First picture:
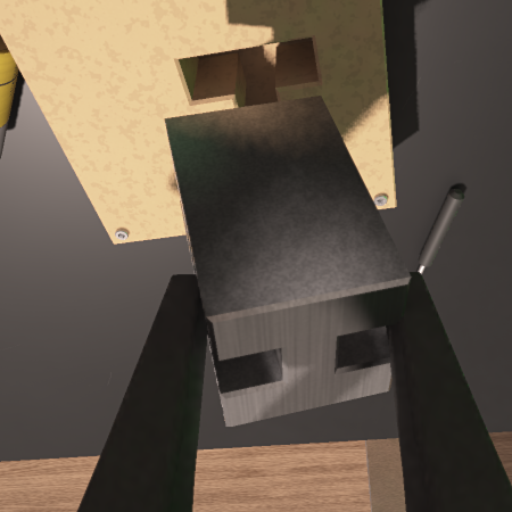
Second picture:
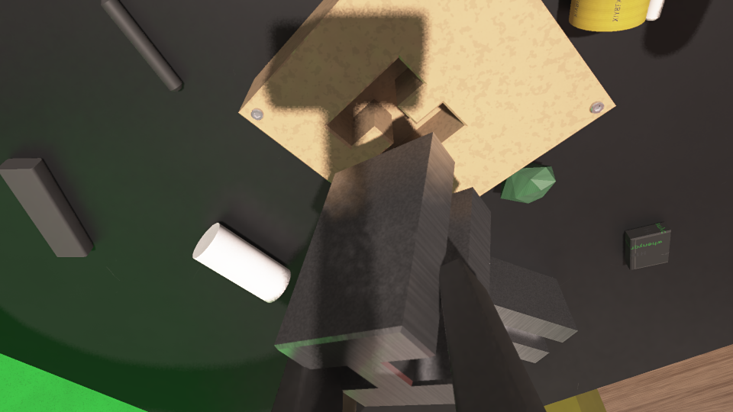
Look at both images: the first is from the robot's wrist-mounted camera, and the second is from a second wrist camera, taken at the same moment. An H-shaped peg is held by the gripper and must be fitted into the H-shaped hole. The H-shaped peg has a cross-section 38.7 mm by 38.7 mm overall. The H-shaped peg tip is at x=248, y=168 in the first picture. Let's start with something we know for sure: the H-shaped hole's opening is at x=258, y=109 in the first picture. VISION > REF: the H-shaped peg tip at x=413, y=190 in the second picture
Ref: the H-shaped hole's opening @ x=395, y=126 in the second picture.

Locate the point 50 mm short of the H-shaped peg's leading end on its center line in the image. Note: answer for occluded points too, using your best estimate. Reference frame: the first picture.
x=294, y=308
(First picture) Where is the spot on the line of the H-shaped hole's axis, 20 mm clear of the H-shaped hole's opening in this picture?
x=256, y=148
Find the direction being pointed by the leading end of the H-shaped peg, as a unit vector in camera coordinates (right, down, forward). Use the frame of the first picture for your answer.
[-0.25, -0.74, 0.62]
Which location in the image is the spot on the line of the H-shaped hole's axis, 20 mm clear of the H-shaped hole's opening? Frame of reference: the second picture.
x=397, y=154
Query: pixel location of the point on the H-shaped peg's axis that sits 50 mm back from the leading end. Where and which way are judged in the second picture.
x=389, y=322
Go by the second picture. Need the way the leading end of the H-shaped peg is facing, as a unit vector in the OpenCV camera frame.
[0.20, -0.73, 0.65]
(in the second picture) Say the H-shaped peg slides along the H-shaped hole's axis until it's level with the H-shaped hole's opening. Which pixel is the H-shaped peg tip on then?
x=406, y=135
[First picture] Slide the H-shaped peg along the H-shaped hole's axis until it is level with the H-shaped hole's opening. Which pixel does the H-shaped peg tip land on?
x=253, y=91
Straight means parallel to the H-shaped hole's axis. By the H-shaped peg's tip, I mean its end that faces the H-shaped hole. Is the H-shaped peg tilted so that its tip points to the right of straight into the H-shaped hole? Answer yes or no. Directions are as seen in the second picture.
yes
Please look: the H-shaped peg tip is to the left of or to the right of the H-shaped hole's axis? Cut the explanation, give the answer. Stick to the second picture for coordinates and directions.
Right
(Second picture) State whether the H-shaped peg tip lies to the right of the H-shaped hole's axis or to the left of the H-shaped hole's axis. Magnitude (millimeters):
Right, 4.0 mm
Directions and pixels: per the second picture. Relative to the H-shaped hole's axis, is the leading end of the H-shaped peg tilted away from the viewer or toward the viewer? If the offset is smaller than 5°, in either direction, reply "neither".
Toward
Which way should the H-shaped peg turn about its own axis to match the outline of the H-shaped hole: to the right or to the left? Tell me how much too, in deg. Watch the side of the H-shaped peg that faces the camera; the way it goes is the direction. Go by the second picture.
Left, 9°
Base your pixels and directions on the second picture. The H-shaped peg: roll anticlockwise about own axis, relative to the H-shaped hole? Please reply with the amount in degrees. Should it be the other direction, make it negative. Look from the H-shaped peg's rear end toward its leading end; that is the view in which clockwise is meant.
-9
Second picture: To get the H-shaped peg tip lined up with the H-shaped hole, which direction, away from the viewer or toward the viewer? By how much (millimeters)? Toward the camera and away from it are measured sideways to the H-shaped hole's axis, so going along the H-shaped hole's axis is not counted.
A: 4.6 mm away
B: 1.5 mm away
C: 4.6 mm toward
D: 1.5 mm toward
C
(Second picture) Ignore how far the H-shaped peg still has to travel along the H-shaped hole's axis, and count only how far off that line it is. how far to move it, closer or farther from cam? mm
closer, 4.6 mm
